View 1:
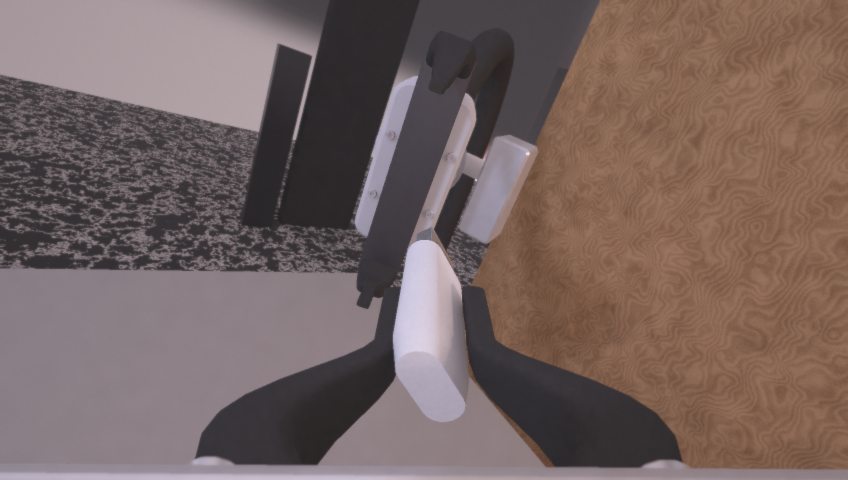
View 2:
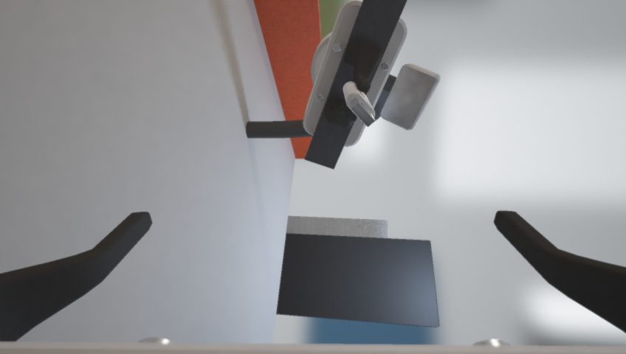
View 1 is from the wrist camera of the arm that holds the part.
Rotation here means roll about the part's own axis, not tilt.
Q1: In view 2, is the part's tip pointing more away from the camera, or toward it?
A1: Toward
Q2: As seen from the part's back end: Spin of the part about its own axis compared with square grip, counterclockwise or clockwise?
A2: Counterclockwise
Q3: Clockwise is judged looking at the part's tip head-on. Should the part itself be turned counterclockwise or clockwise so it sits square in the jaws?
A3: Counterclockwise
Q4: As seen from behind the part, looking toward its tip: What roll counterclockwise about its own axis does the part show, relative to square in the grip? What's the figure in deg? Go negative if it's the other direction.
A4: +27
